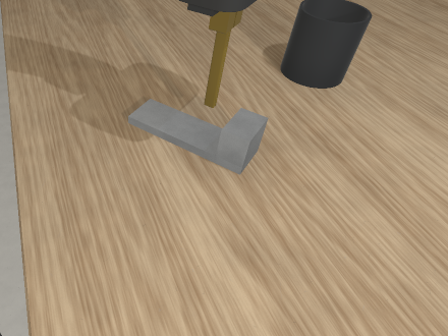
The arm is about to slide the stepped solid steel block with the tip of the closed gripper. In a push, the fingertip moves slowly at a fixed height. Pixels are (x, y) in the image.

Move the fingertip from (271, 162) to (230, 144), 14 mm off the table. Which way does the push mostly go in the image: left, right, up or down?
left

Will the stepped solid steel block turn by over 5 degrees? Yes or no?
No
